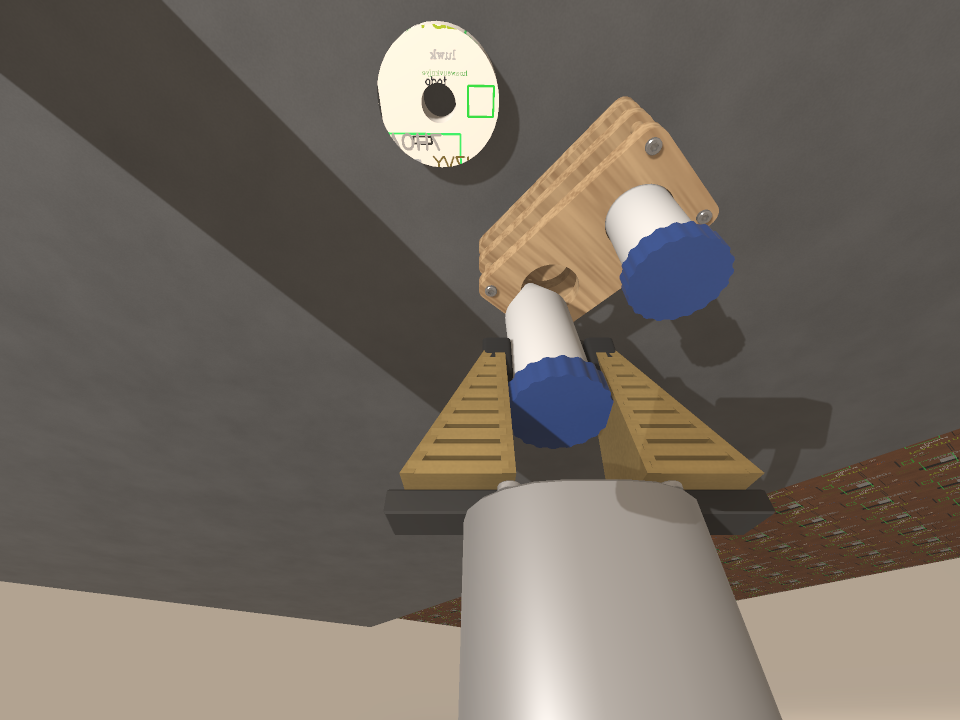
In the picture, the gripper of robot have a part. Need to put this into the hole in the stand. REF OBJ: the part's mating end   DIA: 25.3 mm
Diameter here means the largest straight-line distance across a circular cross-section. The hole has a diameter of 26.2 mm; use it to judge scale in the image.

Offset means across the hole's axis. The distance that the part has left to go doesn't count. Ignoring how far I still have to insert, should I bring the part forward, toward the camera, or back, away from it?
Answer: I should bring it back.

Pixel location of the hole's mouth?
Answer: (549,289)

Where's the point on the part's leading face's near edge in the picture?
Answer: (528,283)

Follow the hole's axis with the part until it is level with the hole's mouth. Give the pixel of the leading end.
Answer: (530,288)

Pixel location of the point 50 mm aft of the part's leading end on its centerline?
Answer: (546,359)

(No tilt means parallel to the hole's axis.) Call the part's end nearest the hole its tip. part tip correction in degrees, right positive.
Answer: 3

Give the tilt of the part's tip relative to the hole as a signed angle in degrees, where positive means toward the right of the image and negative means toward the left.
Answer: -3°

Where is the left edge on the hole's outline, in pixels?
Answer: (521,295)

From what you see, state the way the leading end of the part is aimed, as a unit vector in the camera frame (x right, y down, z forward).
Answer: [-0.01, -0.63, 0.78]

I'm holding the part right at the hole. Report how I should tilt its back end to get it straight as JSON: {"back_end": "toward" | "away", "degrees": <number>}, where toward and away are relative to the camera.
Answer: {"back_end": "away", "degrees": 7}

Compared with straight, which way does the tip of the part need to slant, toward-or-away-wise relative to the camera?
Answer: Toward the camera

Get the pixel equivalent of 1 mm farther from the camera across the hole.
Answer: 1.8

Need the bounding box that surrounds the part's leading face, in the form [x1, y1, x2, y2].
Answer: [523, 282, 537, 295]

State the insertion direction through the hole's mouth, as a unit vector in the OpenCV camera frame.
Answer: [0.00, -0.72, 0.69]

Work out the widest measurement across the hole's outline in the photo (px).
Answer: 59 px

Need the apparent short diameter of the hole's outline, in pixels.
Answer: 46 px

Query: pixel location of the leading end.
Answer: (530,289)
